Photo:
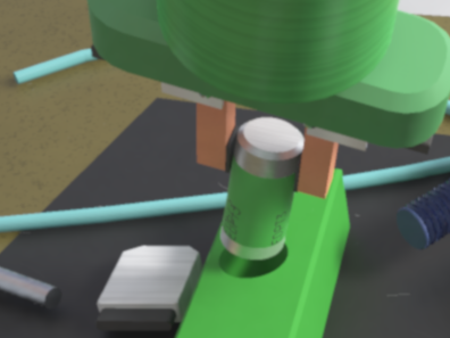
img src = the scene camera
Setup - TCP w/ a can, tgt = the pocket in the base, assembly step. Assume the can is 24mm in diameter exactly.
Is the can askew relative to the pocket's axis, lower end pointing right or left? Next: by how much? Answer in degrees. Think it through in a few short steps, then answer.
Lower end at x=251, y=241
50 mm back along its center line: x=271, y=140
If it were straight, that would be at x=229, y=132
The difference has a component of 38.7 px right
At about 2.85 px/mm, that's 38.7 / 2.85 = 13.6 mm
Its tail end leans asin(13.6 / 50) = 16° that way, so its lower end points left
So: Left, 16 deg

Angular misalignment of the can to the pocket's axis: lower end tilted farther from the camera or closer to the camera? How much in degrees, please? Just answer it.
Farther, 8 deg

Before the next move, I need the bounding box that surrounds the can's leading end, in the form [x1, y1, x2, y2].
[225, 224, 277, 259]

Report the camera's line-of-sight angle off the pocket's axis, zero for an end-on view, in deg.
52 deg

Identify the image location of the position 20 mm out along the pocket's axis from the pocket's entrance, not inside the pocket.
x=245, y=214

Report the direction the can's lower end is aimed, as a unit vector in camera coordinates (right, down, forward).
[-0.28, 0.77, 0.57]

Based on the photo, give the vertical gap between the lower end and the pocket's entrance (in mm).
6.1 mm

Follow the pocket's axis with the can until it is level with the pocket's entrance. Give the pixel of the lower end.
x=254, y=254
